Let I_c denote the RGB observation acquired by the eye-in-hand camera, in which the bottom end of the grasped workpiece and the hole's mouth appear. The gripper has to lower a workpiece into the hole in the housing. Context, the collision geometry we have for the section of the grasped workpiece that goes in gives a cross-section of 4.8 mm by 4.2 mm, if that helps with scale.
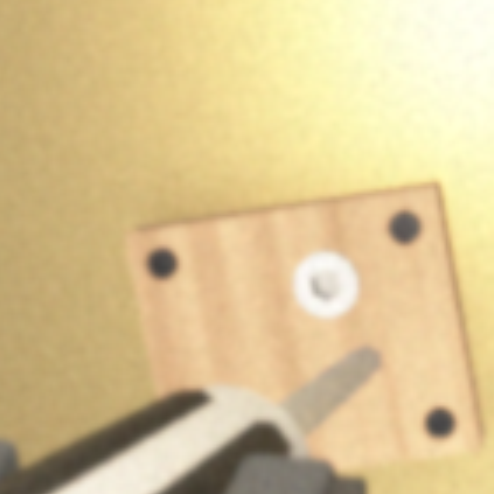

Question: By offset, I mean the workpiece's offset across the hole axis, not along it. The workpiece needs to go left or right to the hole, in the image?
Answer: Left
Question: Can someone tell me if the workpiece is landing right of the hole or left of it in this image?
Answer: It's landing right of it.
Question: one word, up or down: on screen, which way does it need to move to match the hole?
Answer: up
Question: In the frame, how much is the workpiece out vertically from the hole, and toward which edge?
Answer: 8.8 mm, toward the bottom edge
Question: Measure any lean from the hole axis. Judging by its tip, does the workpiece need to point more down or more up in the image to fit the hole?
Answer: up
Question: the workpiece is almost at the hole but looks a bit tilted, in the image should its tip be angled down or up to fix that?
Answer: its tip should be angled up.
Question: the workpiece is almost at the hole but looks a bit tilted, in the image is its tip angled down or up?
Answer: its tip is angled down.
